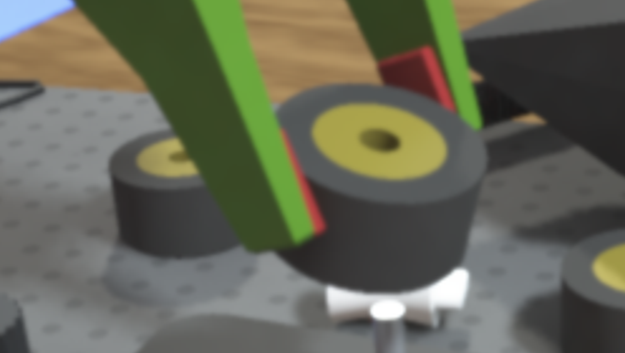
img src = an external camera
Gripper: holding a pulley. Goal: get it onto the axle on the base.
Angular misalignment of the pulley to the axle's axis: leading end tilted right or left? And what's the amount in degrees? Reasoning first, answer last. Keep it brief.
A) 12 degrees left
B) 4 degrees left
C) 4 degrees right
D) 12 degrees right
Leading end at [362, 234]
10 mm back along its center line: [372, 181]
If it were straight, that would be at [358, 176]
The difference has a component of 13.6 px right
At about 6.49 px/mm, that's 13.6 / 6.49 = 2.1 mm
Its tail end leans asin(2.1 / 10) = 12° that way, so its leading end points left
Answer: A
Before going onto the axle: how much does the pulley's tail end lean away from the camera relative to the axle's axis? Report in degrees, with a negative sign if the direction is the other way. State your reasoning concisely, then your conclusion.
If it were straight, the pulley would be seen about 63° from end-on
It's seen about 55° from end-on
Its tail end leans 63 - 55 = 8° towards the camera, so its leading end points away from the camera
Answer: -8
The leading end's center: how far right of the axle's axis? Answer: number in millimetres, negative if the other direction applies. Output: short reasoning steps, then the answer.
Leading end at [362, 234], axle at [387, 310]
Gap along the axis ≈ 13.2 mm
Pushed straight on, it lands at [367, 307]
Its miss has a component of 19.7 px left
Scale that way ≈ 6.19 px/mm
Offset = 19.7 / 6.19 = 3.2 mm
Answer: -3.2
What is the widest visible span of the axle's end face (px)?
31 px
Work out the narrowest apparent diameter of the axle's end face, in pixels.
15 px
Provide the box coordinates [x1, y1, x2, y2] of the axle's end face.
[372, 302, 402, 318]
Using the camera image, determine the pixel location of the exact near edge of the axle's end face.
[388, 317]
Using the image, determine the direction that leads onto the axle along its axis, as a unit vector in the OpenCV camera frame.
[0.04, 0.84, 0.54]
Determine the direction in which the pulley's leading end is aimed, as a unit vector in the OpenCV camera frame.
[-0.18, 0.75, 0.64]
